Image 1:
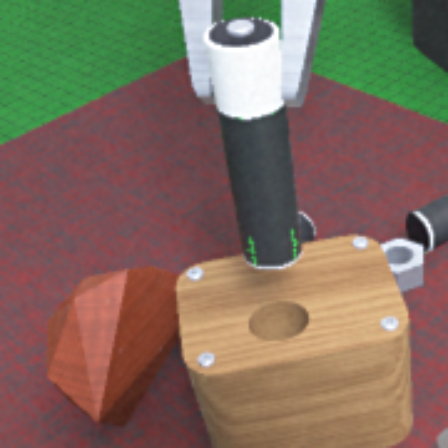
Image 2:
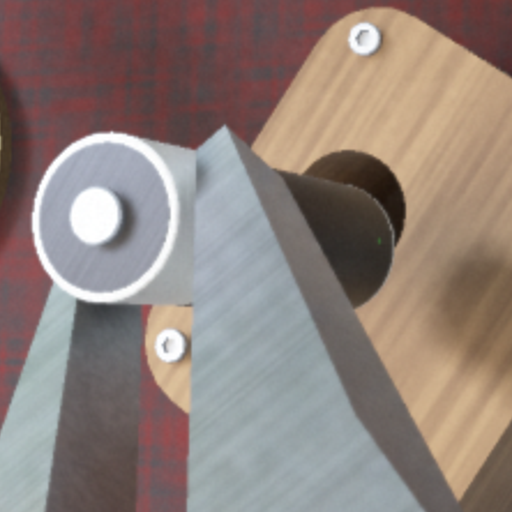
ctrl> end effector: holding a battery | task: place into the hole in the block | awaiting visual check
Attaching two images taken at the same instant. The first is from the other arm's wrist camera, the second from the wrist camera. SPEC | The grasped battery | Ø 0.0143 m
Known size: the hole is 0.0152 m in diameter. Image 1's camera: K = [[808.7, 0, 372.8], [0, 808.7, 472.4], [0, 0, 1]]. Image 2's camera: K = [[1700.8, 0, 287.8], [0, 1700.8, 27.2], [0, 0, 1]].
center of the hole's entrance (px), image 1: (278, 320)
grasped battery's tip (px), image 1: (273, 252)
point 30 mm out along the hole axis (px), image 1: (257, 214)
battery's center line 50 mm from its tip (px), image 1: (240, 32)
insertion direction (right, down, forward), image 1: [0.06, 0.63, 0.77]
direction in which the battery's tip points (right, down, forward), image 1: [0.03, 0.63, 0.78]
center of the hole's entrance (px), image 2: (346, 212)
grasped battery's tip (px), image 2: (335, 248)
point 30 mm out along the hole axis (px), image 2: (242, 185)
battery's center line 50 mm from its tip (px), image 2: (102, 216)
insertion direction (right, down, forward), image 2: [0.39, 0.19, 0.90]
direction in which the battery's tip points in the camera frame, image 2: [0.42, 0.17, 0.89]
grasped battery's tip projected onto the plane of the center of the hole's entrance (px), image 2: (382, 258)
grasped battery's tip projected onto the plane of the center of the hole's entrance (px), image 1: (282, 302)

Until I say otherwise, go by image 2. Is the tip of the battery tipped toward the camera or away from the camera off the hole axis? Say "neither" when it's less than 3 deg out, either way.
neither

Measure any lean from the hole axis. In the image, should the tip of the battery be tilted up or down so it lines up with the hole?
down

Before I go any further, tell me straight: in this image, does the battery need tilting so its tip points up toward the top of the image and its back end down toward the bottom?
No

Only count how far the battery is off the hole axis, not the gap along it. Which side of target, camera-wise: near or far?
Near.

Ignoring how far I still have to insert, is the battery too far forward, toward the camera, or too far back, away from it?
It's too far forward.

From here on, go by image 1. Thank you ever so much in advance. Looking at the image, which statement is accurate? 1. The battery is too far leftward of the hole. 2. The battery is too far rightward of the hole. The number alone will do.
2
